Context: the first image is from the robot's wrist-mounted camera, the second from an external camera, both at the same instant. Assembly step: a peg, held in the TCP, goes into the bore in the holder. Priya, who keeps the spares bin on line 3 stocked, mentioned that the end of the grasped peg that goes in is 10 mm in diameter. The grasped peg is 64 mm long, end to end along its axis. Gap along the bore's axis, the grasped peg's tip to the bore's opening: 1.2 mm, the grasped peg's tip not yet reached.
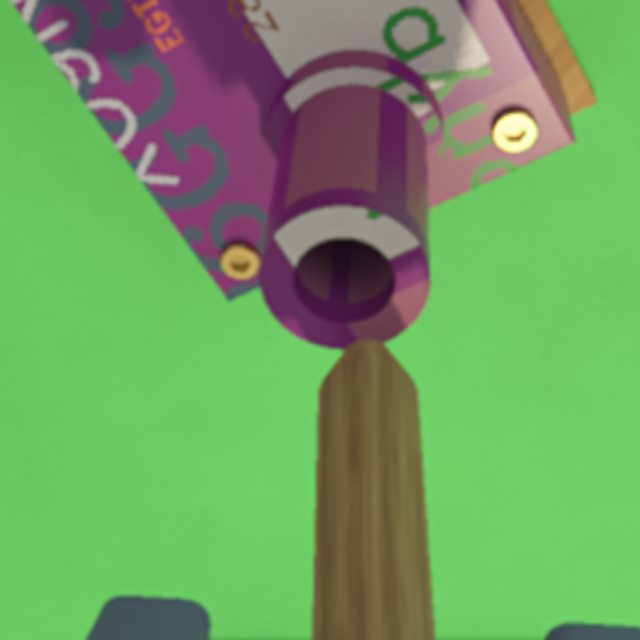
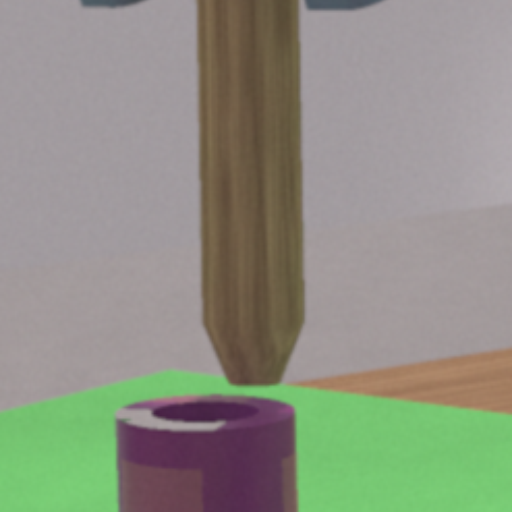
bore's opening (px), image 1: [344, 281]
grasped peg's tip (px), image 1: [367, 358]
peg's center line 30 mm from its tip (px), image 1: [372, 586]
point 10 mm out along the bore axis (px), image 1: [340, 339]
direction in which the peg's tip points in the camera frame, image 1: [0.09, -0.59, 0.80]
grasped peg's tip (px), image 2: [254, 383]
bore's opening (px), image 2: [205, 411]
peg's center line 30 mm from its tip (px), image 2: [249, 75]
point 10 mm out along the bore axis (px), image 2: [202, 307]
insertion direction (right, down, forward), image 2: [0.03, 1.00, 0.07]
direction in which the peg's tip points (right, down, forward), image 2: [0.02, 1.00, 0.01]
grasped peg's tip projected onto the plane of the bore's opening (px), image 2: [254, 395]
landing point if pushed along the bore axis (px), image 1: [367, 351]

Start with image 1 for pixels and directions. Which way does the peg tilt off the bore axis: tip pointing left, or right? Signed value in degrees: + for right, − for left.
-2

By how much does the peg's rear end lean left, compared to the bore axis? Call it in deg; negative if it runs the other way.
-2

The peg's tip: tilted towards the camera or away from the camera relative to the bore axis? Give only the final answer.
towards

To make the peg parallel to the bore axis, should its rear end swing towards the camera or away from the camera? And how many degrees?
towards, 3 deg

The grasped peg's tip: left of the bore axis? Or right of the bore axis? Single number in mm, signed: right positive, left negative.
2.7

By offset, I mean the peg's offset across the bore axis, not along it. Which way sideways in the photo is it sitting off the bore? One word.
right

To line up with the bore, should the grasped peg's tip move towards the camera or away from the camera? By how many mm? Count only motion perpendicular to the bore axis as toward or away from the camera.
towards, 8.5 mm

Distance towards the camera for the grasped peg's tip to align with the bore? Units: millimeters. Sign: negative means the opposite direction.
8.5
